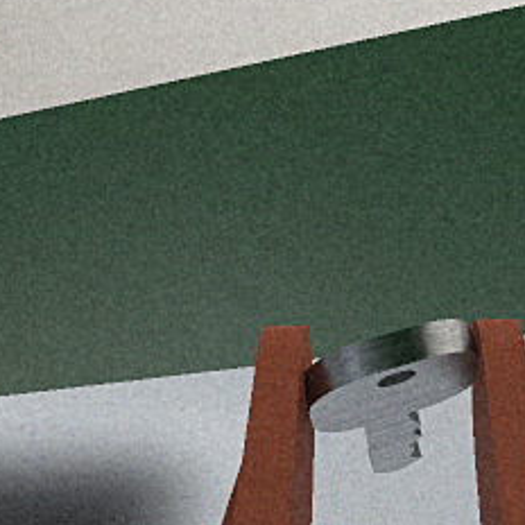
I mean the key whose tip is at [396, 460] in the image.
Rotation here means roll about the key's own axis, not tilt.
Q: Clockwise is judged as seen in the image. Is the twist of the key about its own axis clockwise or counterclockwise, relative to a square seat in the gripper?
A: Counterclockwise
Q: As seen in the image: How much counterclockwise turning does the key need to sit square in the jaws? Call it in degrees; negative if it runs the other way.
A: -15
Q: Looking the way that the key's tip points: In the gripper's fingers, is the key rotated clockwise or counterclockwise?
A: Counterclockwise
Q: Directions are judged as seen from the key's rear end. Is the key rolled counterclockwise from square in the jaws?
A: Yes
